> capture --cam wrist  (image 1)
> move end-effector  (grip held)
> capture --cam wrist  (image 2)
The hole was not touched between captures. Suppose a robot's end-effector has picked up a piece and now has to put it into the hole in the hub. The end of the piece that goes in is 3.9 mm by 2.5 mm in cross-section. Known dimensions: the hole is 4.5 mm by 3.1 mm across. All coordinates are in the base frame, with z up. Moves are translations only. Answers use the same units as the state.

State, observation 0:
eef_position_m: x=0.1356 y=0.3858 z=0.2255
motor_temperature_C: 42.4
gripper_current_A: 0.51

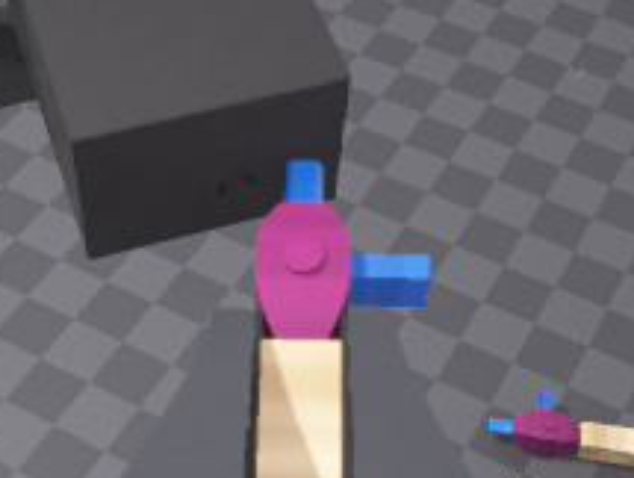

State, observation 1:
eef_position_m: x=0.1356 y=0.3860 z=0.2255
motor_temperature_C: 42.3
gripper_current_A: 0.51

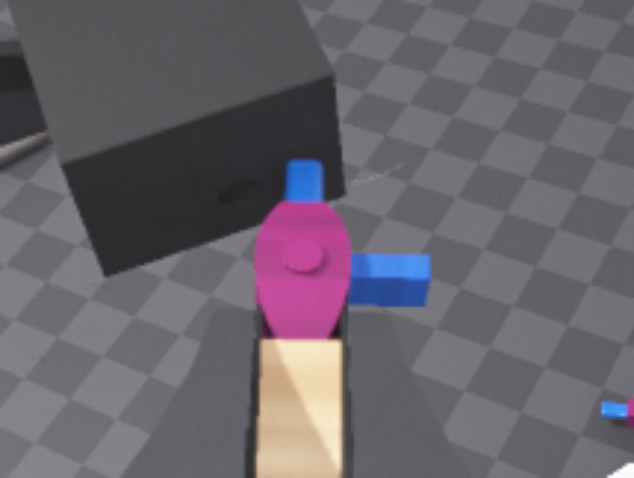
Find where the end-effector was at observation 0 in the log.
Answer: x=0.1356 y=0.3858 z=0.2255
